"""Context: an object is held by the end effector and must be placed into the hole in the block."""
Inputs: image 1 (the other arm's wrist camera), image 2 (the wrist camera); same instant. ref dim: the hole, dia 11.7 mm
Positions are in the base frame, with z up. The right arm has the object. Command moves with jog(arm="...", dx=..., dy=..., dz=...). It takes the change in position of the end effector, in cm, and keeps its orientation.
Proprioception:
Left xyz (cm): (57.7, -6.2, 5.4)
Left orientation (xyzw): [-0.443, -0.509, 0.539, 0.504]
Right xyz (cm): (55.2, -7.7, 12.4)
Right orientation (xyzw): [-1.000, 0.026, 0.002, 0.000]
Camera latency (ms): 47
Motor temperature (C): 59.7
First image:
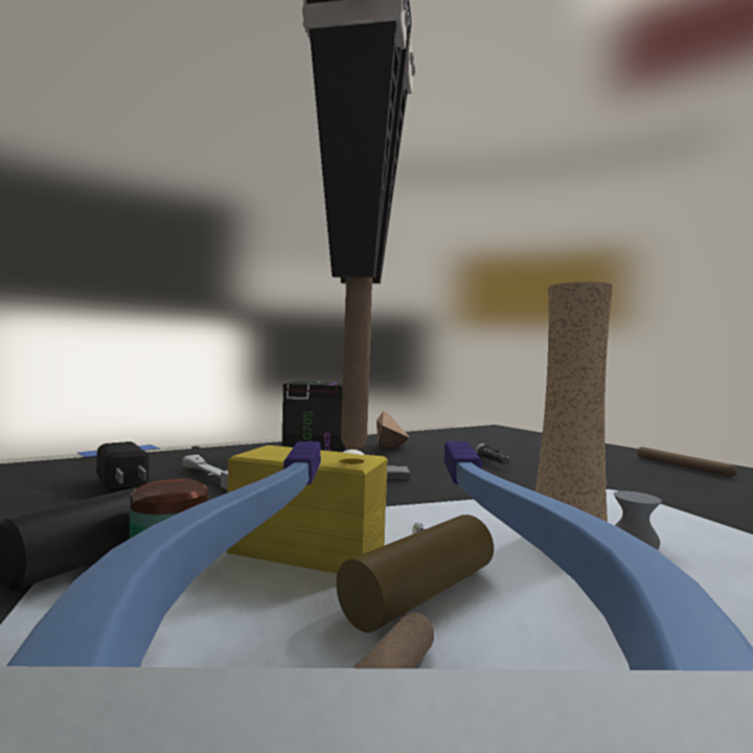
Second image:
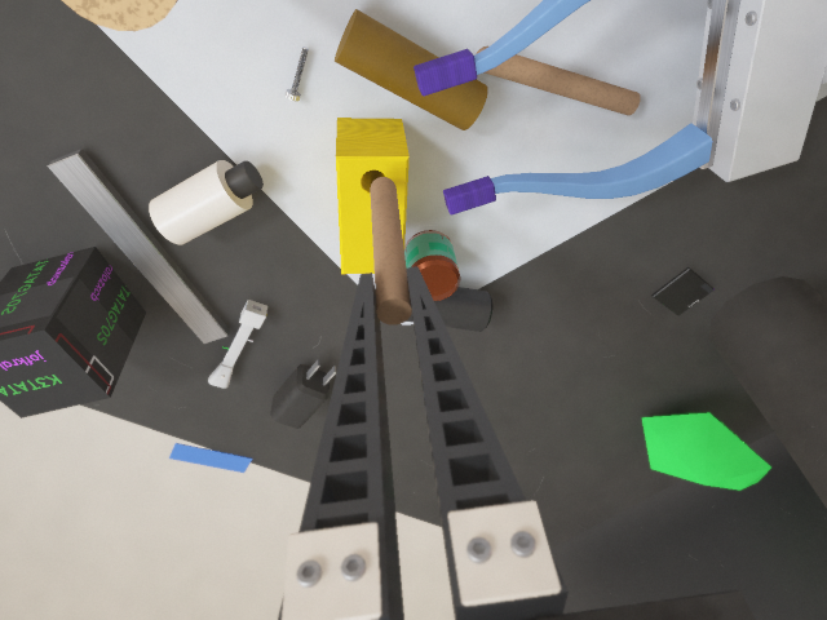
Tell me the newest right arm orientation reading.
[-1.000, 0.026, 0.002, 0.000]
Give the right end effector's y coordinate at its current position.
-7.7 cm
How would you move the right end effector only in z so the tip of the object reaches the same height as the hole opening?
jog(arm="right", dx=0.0, dy=0.0, dz=-0.6)
